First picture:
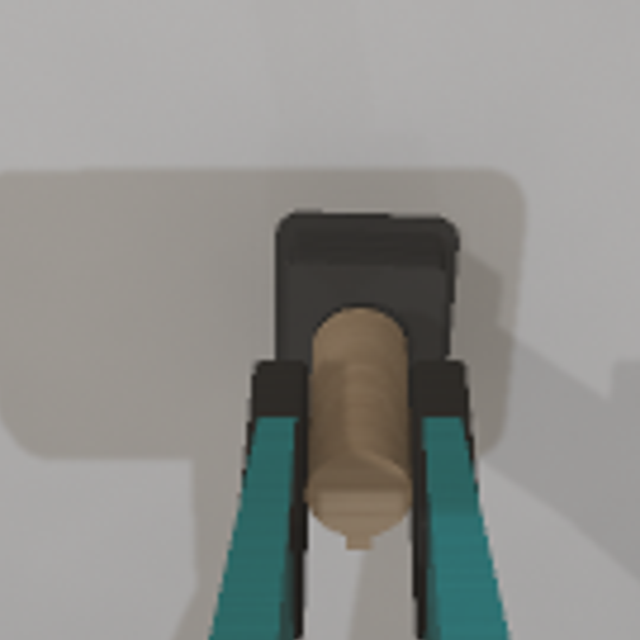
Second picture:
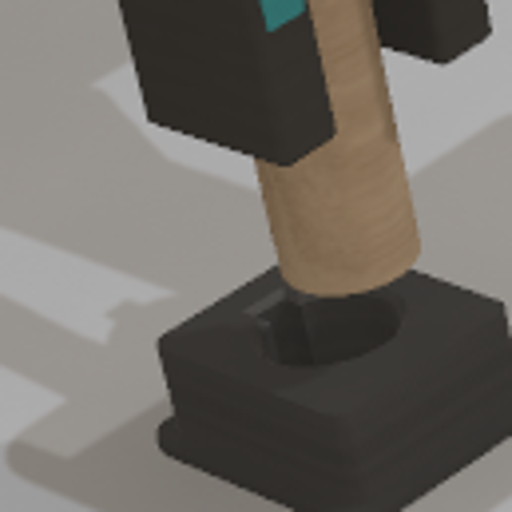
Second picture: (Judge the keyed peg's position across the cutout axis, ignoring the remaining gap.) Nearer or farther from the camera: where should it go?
farther
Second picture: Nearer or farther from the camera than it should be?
nearer
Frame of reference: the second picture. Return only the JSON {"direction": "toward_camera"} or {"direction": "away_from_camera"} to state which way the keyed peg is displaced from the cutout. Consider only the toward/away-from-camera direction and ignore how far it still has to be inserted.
{"direction": "toward_camera"}
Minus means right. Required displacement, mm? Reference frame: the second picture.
3 mm
